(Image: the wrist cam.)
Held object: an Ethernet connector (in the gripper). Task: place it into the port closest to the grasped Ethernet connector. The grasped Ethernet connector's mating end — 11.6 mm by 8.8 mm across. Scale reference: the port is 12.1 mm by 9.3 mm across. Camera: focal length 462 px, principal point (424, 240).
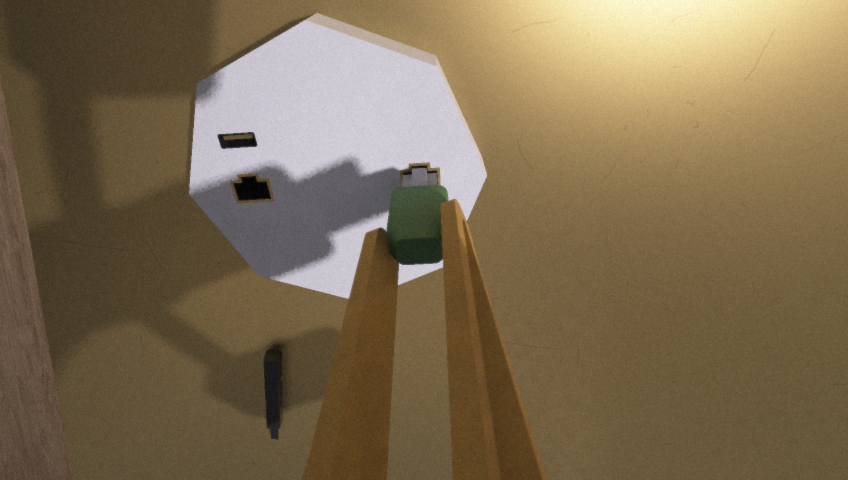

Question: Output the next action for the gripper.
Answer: It's lined up and straight, so push it straight in.
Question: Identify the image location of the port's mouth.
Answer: (420, 180)
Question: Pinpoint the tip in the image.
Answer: (420, 182)
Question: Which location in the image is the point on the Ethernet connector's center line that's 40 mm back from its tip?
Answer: (419, 243)
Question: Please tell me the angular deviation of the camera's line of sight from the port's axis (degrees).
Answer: 25°
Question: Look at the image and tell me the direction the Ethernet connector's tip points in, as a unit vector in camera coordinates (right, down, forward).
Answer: [0.00, -0.53, 0.84]
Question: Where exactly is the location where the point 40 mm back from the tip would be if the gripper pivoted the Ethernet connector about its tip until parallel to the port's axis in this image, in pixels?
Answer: (419, 243)
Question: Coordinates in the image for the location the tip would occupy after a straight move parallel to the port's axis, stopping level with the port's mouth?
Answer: (420, 180)
